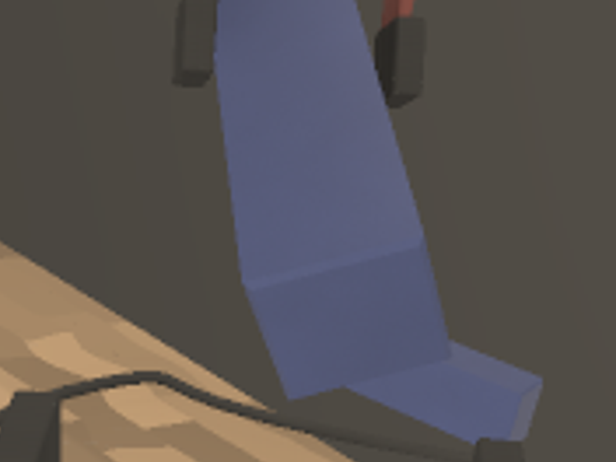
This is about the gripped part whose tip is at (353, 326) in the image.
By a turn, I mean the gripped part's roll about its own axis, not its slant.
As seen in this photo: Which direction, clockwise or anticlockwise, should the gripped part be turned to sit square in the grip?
Clockwise

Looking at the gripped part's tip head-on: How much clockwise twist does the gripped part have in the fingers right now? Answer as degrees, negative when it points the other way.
-25
